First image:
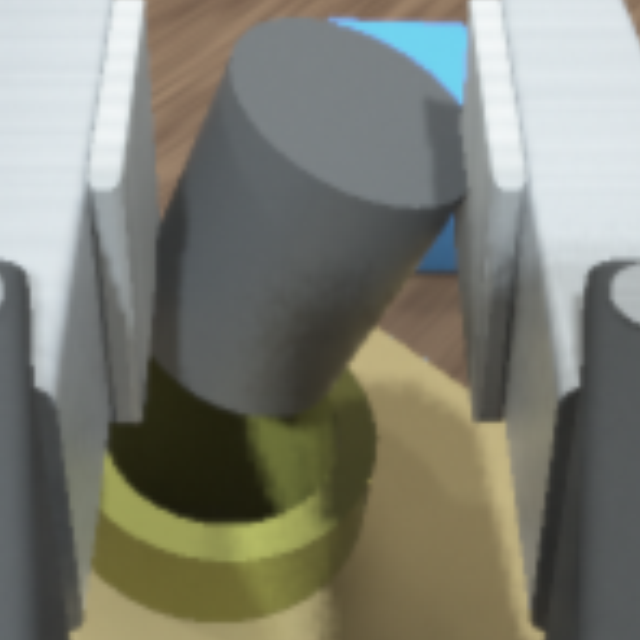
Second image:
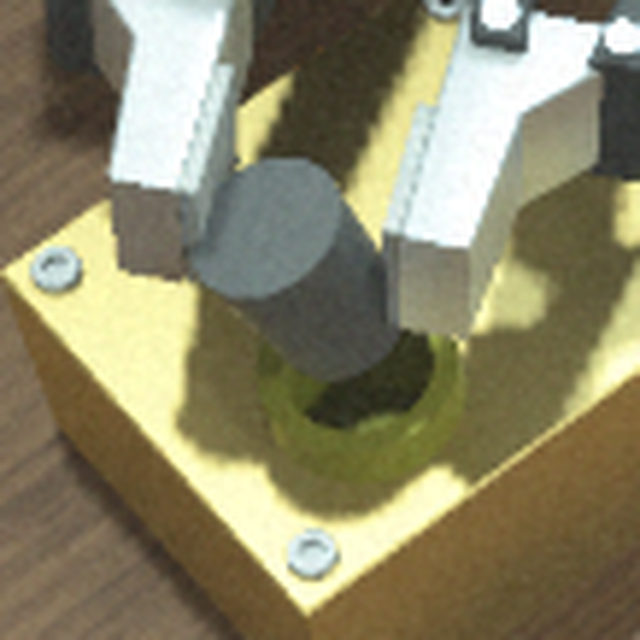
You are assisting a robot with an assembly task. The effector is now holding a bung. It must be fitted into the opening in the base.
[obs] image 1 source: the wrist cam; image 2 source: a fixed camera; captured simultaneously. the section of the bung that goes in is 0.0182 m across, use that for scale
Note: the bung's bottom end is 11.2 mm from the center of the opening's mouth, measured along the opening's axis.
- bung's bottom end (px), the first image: (237, 326)
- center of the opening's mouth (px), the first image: (222, 425)
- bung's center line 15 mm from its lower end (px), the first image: (315, 184)
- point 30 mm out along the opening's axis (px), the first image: (260, 139)
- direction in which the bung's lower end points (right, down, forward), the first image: [-0.39, 0.78, 0.49]
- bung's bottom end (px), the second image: (343, 319)
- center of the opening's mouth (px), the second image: (357, 364)
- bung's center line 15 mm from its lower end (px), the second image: (291, 258)
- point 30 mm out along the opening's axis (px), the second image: (324, 239)
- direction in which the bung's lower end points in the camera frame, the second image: [0.28, 0.48, 0.83]
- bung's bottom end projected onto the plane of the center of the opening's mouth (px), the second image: (356, 365)
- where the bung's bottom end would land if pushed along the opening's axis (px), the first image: (224, 424)
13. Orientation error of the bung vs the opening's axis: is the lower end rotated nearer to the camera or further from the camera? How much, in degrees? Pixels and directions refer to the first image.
3° nearer
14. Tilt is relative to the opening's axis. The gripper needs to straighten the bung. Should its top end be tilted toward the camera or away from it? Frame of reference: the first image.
toward
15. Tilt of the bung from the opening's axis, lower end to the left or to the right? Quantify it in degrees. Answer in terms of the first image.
16° left
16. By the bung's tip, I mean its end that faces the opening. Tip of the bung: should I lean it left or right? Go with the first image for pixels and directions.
Right.
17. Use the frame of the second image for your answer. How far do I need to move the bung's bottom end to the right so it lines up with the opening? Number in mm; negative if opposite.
0.2
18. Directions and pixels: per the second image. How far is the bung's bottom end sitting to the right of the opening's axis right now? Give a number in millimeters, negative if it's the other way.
-0.2
